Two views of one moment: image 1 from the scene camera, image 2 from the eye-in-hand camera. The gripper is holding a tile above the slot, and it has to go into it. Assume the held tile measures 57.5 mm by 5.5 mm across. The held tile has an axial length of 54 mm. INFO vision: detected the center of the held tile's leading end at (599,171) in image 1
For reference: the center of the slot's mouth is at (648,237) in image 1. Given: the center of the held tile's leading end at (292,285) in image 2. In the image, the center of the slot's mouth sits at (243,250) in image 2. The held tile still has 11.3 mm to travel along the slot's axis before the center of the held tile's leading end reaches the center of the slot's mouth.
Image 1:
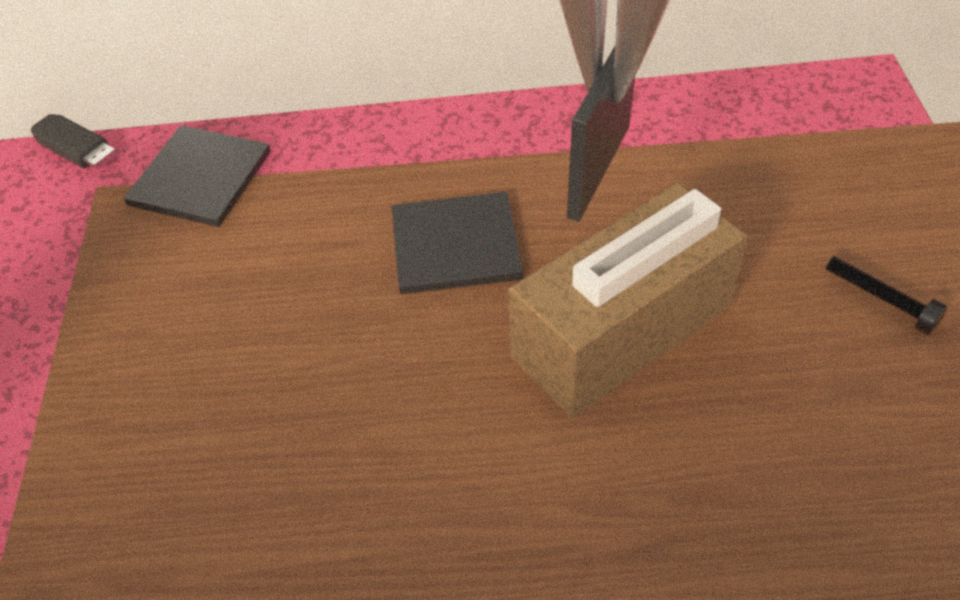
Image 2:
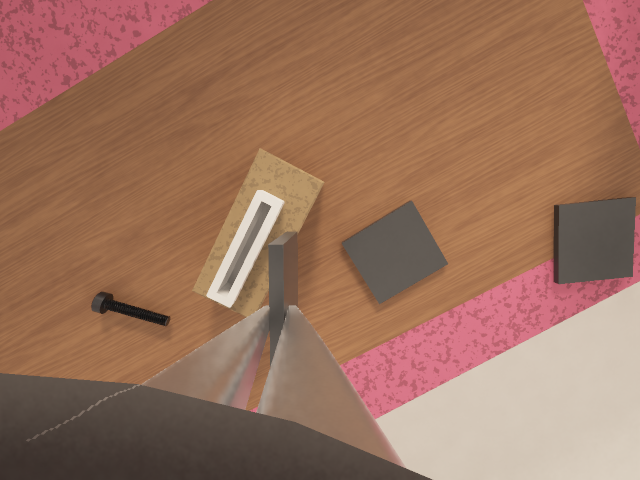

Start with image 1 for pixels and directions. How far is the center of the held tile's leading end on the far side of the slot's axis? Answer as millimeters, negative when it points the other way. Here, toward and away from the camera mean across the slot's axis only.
24
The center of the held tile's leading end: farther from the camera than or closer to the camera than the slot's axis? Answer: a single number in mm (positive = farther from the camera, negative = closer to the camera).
24
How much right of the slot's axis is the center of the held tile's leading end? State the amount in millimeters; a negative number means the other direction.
-22
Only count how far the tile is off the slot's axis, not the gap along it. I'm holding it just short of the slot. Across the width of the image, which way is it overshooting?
To the left.
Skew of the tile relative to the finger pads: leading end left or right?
Left
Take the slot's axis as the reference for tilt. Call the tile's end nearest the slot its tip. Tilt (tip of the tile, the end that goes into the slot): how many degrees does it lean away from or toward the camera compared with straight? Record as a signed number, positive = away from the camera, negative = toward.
3°
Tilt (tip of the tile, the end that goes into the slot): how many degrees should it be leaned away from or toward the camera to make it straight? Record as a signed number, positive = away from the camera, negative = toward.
-3°
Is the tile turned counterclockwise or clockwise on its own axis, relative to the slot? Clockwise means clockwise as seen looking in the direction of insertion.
Counterclockwise
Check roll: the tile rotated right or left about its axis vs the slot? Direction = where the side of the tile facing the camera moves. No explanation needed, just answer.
Right
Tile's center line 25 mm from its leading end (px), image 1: (602,127)
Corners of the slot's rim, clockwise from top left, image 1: (588,268), (694,199), (705,207), (599,277)
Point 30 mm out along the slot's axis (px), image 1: (655,183)
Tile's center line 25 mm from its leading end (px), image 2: (286,299)
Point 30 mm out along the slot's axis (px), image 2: (229,262)
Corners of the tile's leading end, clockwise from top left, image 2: (287,231), (297,231), (298,337), (288,337)
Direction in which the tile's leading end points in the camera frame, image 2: [0.03, -0.11, 0.99]
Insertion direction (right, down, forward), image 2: [0.00, -0.16, 0.99]
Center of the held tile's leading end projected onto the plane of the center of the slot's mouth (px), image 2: (294,279)
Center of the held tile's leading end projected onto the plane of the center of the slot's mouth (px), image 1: (597,191)
